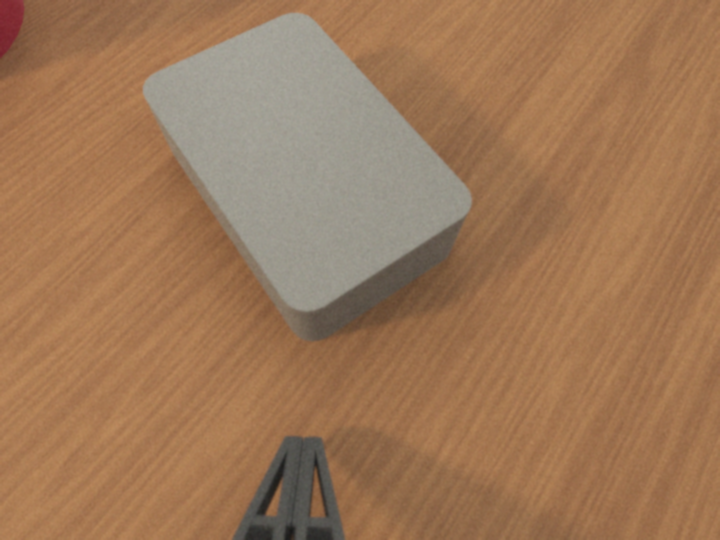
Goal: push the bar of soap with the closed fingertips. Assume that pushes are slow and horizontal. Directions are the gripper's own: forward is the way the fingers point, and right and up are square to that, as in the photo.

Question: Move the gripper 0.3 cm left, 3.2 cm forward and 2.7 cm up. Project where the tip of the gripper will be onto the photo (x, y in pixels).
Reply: (302, 287)

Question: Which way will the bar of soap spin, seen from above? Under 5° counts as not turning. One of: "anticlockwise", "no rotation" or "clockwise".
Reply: no rotation

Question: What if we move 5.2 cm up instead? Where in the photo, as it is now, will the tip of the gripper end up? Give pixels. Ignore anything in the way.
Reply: (301, 250)
